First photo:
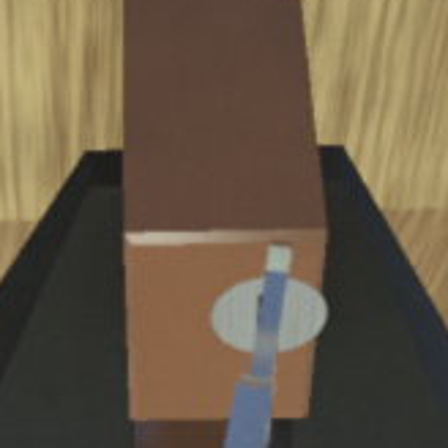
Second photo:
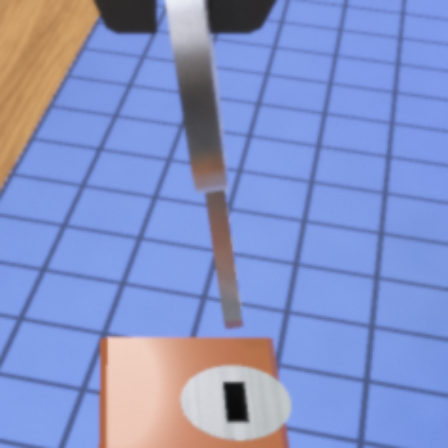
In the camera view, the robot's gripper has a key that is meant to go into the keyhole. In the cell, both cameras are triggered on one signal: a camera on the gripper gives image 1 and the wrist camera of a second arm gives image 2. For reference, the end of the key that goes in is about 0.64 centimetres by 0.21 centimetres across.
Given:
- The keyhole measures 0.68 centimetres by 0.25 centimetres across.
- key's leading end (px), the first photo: (281, 247)
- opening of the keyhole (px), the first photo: (268, 315)
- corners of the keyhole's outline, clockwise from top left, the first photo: (258, 294), (282, 294), (278, 335), (256, 336)
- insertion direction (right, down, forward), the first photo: [0.00, -0.79, 0.62]
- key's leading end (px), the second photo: (234, 323)
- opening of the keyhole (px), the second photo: (235, 401)
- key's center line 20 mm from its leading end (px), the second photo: (214, 181)
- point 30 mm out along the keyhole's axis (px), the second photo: (258, 169)
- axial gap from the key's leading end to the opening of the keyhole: 2 mm
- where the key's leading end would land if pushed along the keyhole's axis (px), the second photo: (233, 333)
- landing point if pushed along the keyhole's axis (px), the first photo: (280, 236)
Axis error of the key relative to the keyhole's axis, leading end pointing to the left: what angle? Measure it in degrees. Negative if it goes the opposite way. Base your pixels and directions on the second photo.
-10.0
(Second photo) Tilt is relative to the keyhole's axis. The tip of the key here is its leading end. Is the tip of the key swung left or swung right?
It's swung right.
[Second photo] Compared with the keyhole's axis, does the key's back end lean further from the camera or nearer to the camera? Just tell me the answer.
nearer
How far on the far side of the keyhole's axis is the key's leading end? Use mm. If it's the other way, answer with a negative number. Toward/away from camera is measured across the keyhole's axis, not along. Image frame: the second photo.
12
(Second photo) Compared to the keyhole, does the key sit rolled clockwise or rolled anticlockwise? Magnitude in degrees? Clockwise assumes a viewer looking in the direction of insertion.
1.1 deg clockwise
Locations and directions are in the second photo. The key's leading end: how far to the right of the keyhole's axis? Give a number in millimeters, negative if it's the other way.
-1
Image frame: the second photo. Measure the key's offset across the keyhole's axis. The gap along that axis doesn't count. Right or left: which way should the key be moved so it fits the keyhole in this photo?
right
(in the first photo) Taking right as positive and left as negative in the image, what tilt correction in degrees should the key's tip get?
-10.1°
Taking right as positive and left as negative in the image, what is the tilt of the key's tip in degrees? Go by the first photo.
10.1°
